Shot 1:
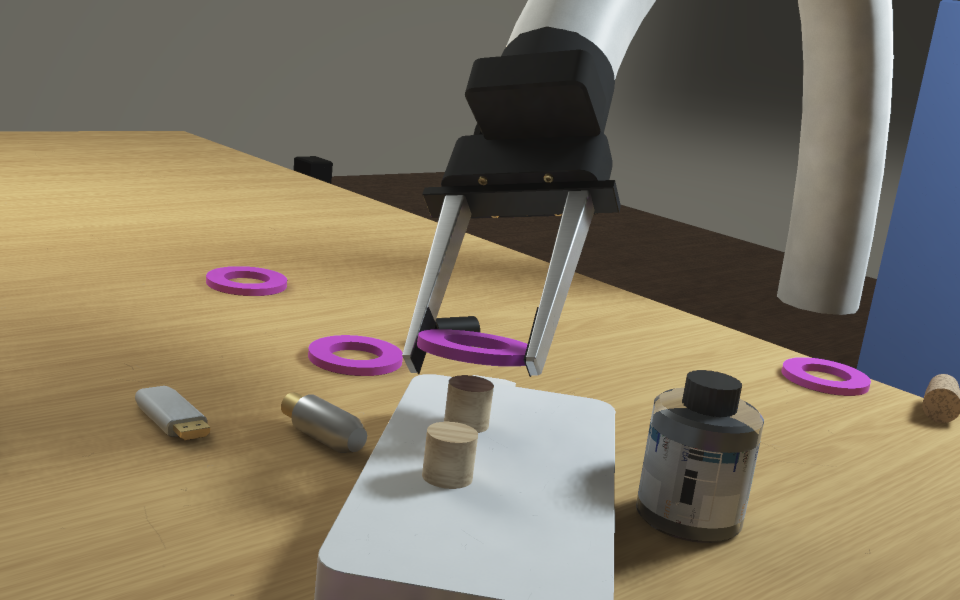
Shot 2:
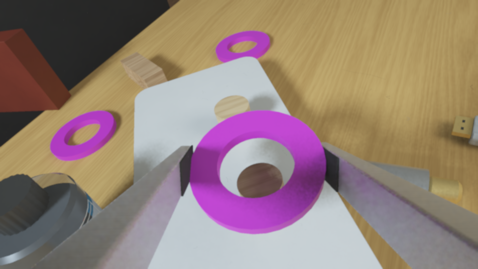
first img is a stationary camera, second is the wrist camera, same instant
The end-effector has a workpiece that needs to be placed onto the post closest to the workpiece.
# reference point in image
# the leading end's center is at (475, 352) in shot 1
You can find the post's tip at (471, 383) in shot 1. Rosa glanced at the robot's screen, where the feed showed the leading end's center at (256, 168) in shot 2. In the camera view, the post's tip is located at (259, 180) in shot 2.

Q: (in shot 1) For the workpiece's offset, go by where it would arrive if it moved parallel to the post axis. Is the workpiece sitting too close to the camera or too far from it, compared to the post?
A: Too far

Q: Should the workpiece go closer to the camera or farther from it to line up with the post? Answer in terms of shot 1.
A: Closer

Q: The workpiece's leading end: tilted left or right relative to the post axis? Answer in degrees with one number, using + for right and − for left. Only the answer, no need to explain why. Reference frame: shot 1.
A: -1

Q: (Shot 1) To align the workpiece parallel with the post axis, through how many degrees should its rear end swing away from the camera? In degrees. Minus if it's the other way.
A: -9

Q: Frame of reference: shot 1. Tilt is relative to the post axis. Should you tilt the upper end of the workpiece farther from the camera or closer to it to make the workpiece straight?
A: closer
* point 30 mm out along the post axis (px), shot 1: (479, 319)
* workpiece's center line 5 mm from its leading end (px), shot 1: (477, 341)
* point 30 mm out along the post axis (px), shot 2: (245, 132)
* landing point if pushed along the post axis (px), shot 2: (262, 188)
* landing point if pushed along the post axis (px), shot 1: (472, 380)

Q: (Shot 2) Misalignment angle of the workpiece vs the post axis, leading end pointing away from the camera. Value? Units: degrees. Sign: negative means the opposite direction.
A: +9
